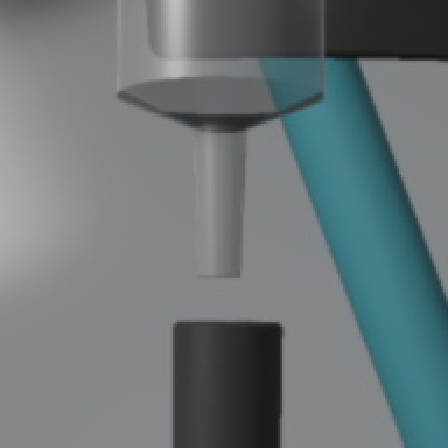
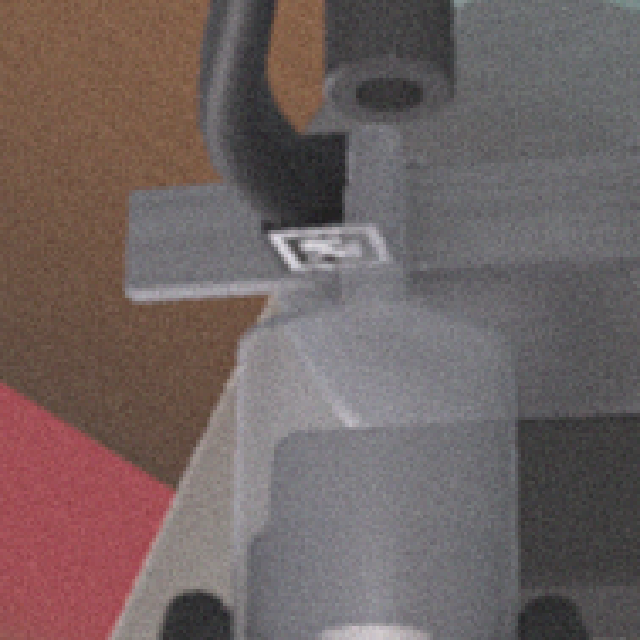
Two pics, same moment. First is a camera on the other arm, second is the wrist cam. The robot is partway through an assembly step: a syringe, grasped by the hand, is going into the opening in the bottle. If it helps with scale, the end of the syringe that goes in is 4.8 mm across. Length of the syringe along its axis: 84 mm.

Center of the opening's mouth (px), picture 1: [228, 321]
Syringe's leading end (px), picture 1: [219, 277]
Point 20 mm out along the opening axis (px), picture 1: [229, 102]
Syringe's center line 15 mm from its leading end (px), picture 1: [220, 114]
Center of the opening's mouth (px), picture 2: [389, 95]
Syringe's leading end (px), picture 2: [376, 137]
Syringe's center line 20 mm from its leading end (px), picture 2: [376, 397]
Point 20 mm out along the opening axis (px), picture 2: [390, 347]
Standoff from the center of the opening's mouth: 4 mm
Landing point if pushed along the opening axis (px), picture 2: [376, 89]
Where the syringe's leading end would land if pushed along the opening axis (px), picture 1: [219, 321]
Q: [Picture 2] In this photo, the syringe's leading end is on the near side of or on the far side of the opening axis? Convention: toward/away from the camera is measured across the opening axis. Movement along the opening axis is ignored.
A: Near side
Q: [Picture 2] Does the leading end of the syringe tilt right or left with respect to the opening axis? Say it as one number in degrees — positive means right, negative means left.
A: 0
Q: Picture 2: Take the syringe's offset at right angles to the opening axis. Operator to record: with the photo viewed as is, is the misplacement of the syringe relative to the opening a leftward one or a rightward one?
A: Leftward
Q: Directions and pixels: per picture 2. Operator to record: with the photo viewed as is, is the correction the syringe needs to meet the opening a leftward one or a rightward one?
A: Rightward
